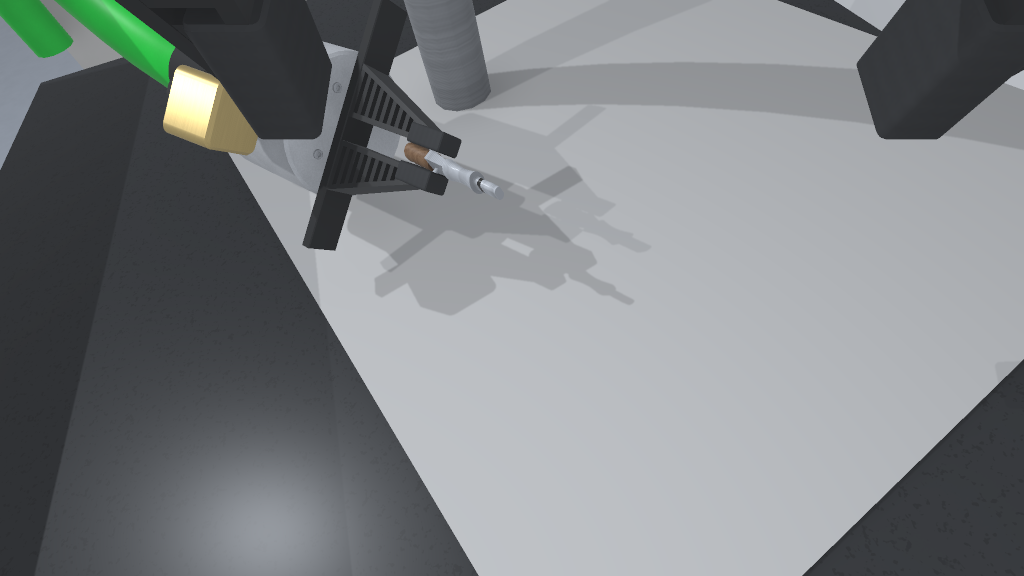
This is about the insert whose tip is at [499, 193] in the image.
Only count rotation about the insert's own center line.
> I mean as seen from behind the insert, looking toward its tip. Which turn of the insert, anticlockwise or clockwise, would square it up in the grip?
Clockwise
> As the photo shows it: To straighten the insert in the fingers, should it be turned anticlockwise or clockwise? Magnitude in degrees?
Anticlockwise, 22°
